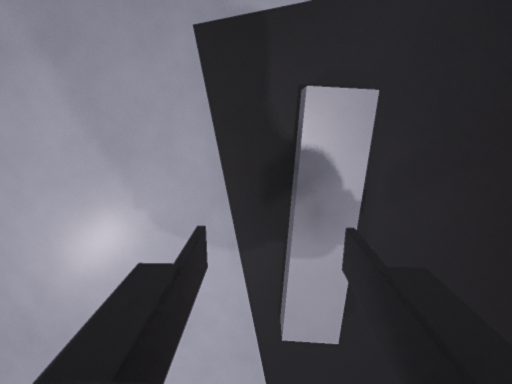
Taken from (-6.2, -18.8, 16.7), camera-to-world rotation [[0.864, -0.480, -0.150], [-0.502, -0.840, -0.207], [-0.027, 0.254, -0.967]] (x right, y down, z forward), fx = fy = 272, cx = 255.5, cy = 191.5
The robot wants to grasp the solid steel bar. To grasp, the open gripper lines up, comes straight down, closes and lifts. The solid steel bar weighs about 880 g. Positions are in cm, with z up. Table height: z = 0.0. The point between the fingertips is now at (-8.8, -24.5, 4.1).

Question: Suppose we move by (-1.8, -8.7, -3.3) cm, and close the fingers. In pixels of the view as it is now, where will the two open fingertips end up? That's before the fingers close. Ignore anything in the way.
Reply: (261, 336) and (360, 338)

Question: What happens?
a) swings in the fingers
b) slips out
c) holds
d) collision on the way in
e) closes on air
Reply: a

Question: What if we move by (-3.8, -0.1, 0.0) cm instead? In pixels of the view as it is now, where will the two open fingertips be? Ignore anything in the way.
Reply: (148, 279) and (277, 282)
